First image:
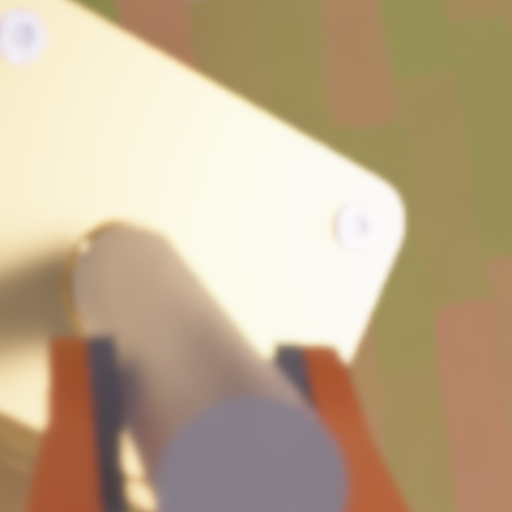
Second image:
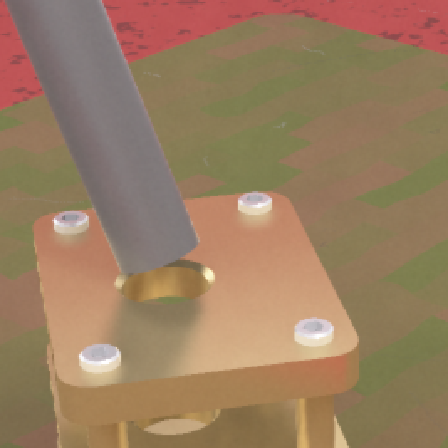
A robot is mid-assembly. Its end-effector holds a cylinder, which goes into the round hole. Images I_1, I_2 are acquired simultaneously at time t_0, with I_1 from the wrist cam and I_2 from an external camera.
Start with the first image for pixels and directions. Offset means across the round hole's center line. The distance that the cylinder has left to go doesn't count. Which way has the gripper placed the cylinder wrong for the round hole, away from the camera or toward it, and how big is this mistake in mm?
Toward the camera, 1 mm.
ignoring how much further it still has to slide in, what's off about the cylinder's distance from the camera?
it's too close
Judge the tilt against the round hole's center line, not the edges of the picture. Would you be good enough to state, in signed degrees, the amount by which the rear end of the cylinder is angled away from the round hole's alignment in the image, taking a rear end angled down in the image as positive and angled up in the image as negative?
+9°
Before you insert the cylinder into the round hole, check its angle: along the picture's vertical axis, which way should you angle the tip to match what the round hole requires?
Down
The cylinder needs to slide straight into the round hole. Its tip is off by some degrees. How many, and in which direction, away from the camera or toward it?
19 degrees, away from the camera.
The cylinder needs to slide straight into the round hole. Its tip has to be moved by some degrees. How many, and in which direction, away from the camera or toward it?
19 degrees, toward the camera.
